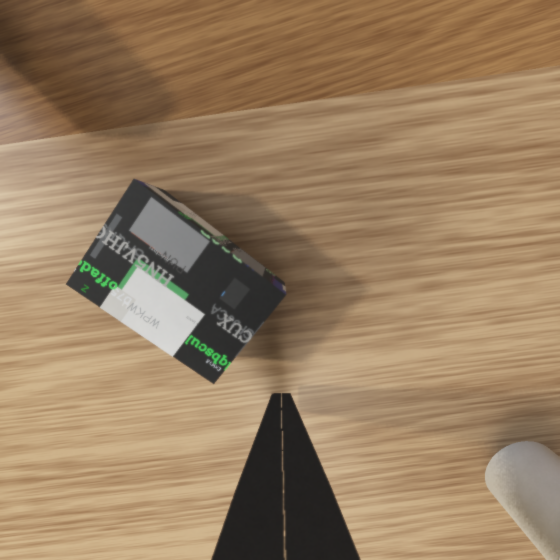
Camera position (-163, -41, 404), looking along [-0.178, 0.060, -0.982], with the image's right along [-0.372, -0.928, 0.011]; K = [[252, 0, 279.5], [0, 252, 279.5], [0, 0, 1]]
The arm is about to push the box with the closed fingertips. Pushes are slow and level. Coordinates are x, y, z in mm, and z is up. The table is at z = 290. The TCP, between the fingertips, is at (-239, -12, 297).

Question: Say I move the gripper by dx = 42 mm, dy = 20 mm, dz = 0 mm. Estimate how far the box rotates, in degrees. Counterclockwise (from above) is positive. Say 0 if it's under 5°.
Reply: -16
